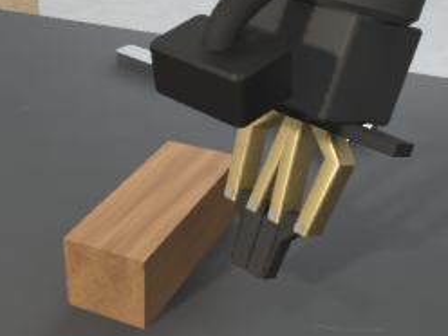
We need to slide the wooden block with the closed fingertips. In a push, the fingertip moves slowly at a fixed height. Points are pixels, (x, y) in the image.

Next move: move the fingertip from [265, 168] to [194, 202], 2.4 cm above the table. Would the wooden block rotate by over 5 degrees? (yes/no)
no

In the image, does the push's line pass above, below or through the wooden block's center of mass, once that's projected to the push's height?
Through it

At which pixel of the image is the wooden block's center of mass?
[157, 226]

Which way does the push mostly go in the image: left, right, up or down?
left
